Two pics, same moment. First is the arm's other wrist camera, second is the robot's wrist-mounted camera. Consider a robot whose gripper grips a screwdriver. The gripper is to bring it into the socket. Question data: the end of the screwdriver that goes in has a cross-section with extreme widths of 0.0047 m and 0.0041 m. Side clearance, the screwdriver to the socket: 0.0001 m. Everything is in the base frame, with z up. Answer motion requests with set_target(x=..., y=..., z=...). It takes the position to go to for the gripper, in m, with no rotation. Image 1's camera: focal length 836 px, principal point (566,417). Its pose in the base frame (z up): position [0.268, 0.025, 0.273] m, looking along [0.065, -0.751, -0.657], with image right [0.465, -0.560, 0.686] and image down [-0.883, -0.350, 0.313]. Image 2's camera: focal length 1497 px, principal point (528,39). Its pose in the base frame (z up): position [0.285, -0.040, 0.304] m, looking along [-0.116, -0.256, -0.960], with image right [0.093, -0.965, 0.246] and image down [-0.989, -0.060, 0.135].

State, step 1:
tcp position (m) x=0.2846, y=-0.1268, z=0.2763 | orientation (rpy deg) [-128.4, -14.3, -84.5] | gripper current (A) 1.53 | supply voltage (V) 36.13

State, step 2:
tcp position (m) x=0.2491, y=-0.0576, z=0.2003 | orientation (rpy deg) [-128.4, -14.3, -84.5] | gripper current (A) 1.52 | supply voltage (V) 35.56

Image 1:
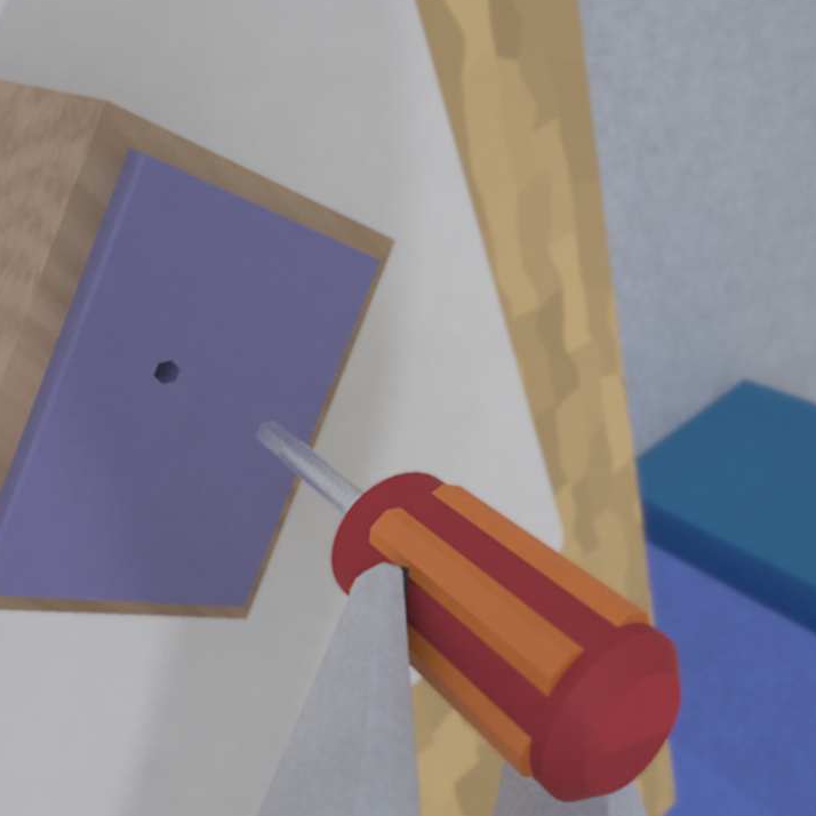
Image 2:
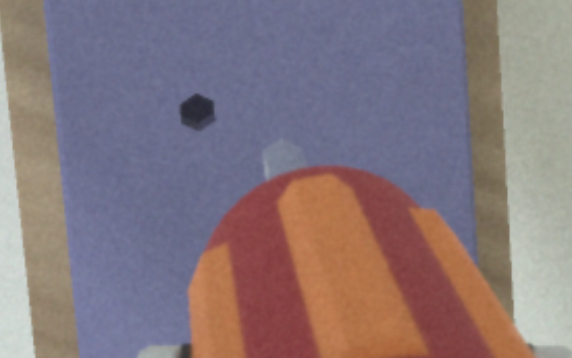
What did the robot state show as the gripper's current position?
x=0.2491, y=-0.0576, z=0.2003
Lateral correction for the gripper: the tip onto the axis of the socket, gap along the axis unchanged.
set_target(x=0.2488, y=-0.0494, z=0.2003)
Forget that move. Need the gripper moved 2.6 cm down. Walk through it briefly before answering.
Now at x=0.2491, y=-0.0576, z=0.2003
Move by x=0.0000, y=0.0000, z=-0.0260
x: 0.2491 + 0.0000 = 0.2491
y: -0.0576 + 0.0000 = -0.0576
z: 0.2003 - 0.0260 = 0.1743
Final answer: set_target(x=0.2491, y=-0.0576, z=0.1743)
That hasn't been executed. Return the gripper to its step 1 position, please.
set_target(x=0.2846, y=-0.1268, z=0.2763)
